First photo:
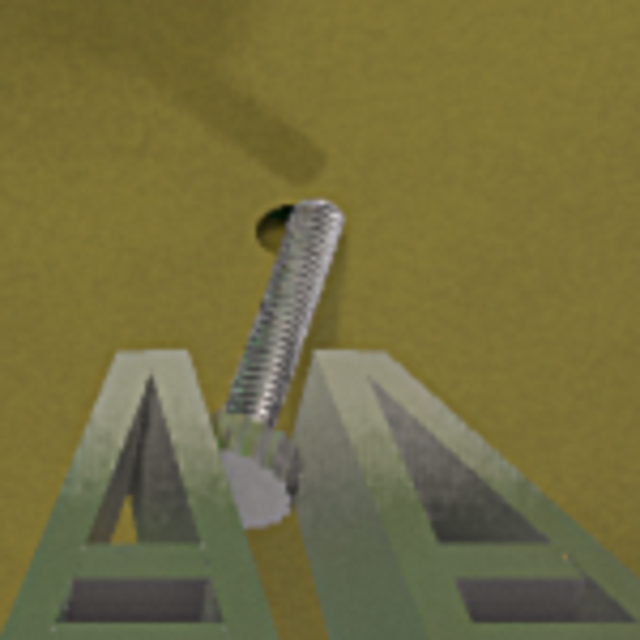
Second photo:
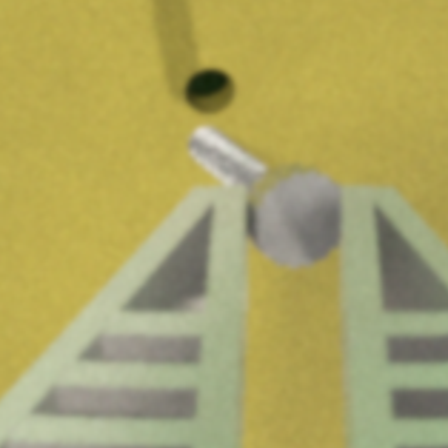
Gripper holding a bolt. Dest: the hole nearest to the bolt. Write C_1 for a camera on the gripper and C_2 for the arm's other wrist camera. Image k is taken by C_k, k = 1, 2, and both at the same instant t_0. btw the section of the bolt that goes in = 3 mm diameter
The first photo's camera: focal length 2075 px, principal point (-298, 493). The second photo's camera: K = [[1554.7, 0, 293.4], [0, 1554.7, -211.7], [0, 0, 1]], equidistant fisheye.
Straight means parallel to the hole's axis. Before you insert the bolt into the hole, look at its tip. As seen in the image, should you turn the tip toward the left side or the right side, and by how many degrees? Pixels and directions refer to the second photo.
The right side, 15 degrees

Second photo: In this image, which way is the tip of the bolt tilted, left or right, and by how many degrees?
Left, 15 degrees

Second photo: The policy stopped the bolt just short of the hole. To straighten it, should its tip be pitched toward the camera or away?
Its tip should be pitched toward the camera.

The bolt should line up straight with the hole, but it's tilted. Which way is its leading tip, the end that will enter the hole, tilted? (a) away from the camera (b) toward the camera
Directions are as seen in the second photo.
a

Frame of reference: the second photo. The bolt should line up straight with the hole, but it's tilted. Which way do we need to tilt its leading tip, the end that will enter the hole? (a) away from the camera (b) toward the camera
b

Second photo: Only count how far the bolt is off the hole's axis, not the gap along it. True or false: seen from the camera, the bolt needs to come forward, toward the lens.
True

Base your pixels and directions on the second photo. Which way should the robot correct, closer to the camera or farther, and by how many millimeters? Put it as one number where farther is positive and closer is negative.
-3.3 mm

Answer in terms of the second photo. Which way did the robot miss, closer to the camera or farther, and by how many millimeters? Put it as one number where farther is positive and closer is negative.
+3.3 mm

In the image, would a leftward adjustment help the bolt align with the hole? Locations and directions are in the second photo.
No

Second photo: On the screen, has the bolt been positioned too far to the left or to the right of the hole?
It has been positioned too far to the left.
